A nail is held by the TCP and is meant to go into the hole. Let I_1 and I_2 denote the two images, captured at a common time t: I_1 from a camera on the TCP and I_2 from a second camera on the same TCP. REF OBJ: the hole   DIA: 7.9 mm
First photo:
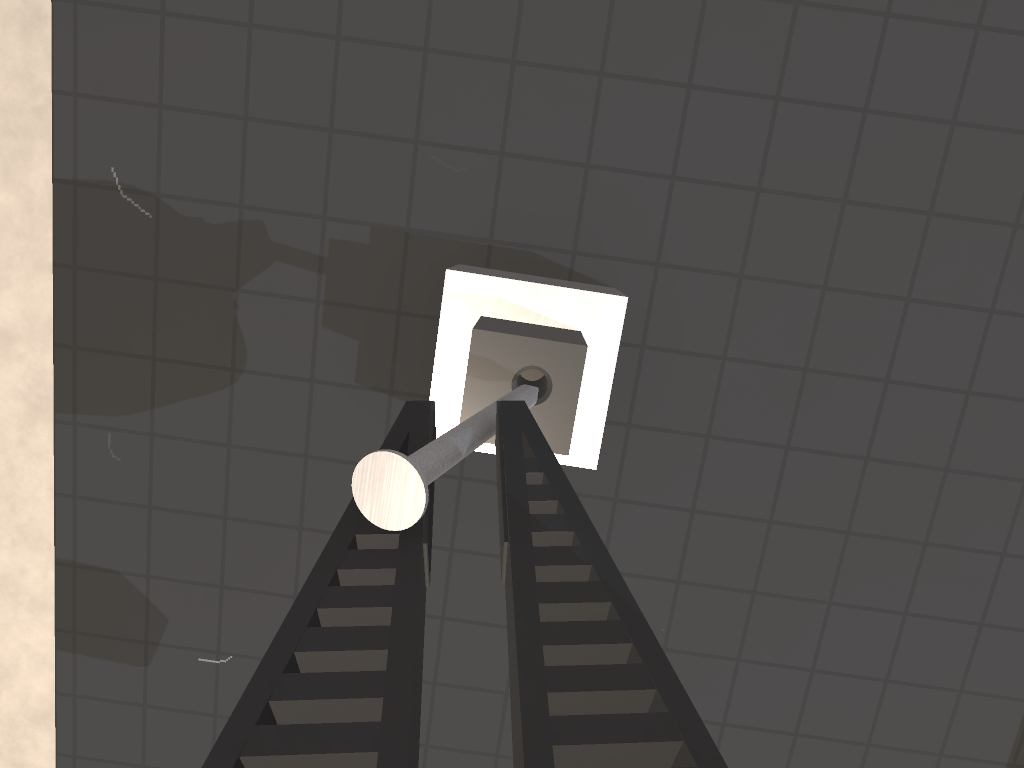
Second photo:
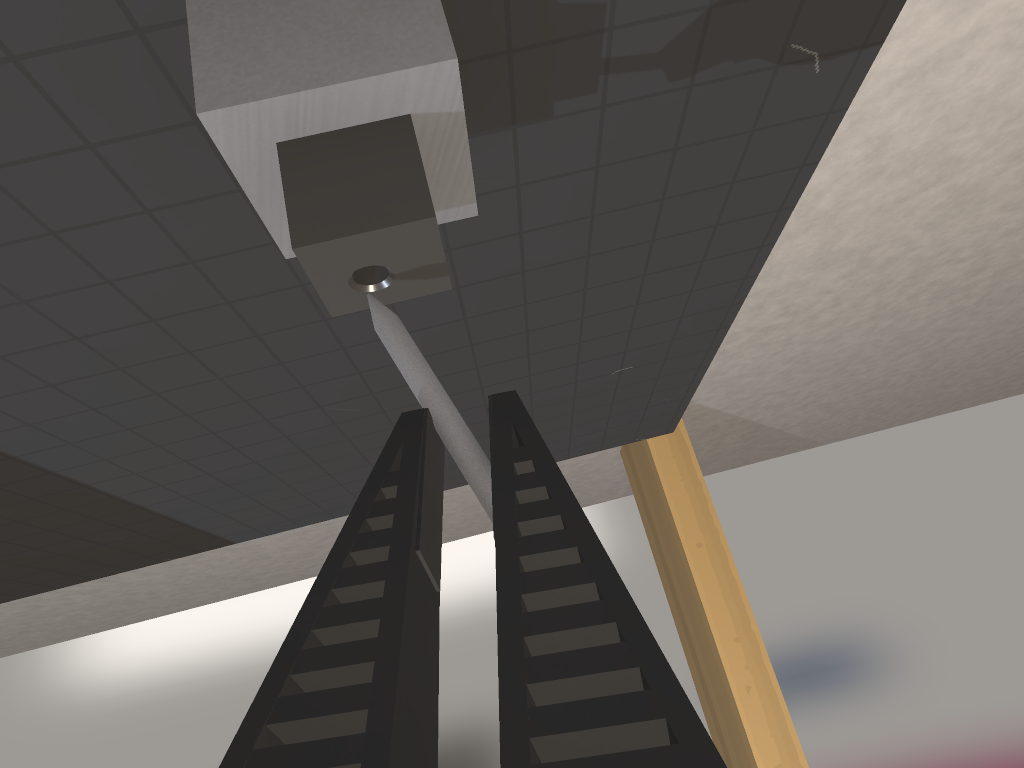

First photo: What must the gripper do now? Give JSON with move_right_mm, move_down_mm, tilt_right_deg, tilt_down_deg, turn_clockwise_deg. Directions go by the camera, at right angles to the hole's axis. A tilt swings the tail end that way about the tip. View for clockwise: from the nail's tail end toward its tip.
{"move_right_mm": -1.2, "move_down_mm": 0.0, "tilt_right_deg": 18, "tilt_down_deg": 0, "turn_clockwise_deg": 0}
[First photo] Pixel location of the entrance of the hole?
[531, 385]
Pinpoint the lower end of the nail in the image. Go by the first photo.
[536, 388]
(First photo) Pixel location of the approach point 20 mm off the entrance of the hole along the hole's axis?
[531, 405]
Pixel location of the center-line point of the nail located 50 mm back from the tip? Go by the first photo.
[448, 449]
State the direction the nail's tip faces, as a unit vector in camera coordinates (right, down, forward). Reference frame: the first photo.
[0.34, -0.20, 0.92]
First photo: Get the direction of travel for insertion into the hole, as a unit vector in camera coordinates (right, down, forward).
[0.03, -0.21, 0.98]
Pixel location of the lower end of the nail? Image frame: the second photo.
[368, 294]
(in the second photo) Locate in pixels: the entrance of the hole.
[371, 279]
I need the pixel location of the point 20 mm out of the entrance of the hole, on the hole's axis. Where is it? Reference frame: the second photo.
[387, 362]
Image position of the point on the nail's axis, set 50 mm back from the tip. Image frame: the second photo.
[489, 489]
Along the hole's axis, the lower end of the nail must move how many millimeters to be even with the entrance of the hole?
3 mm
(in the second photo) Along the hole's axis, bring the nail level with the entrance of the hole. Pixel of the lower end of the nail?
[366, 280]
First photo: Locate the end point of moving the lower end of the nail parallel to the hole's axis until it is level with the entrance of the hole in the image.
[536, 385]
